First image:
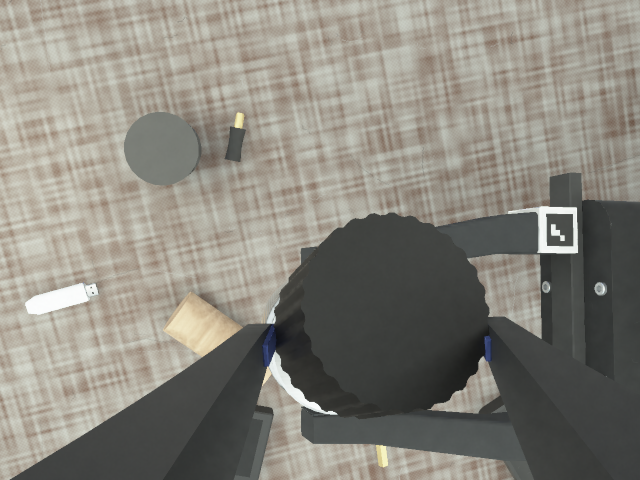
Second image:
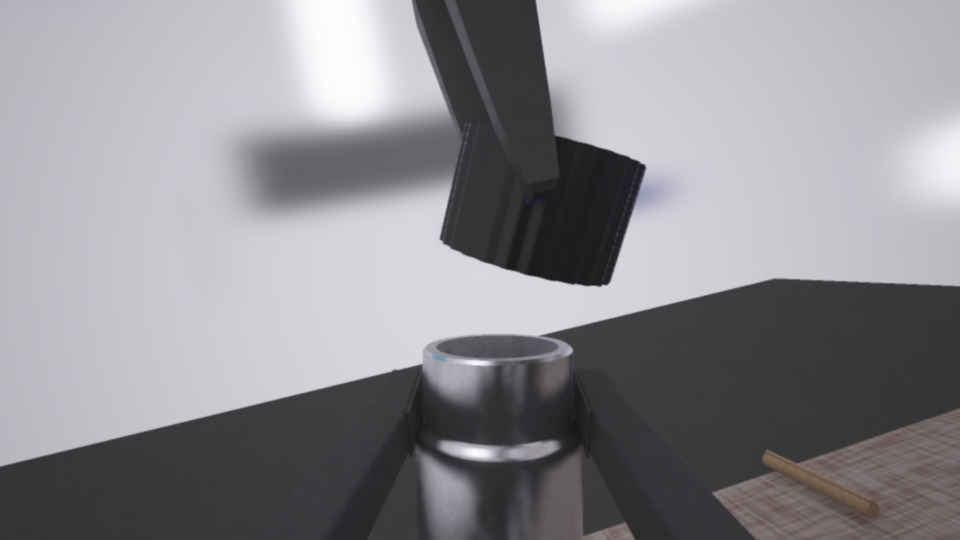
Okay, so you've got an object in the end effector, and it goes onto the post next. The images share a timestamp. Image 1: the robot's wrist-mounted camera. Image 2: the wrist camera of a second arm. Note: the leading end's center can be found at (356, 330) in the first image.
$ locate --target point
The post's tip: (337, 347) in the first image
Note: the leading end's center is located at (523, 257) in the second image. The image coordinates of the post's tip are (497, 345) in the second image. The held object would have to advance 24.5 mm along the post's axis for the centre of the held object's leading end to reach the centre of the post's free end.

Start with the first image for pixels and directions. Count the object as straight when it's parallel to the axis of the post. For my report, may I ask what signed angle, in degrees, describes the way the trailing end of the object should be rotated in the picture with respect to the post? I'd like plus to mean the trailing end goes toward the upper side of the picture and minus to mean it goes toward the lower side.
-14.8°
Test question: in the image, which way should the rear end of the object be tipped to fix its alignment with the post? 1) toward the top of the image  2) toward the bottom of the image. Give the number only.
2
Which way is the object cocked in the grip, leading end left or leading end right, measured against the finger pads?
Left
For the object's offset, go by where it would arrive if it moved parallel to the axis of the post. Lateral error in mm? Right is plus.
2.1 mm
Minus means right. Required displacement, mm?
2.1 mm
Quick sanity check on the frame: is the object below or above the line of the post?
Above
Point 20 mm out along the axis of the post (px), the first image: (347, 356)
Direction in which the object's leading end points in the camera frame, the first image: [-0.28, 0.29, 0.91]
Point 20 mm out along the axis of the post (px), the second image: (496, 274)
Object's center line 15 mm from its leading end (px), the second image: (538, 204)
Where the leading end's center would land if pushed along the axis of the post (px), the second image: (524, 346)
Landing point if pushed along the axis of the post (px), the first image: (344, 323)
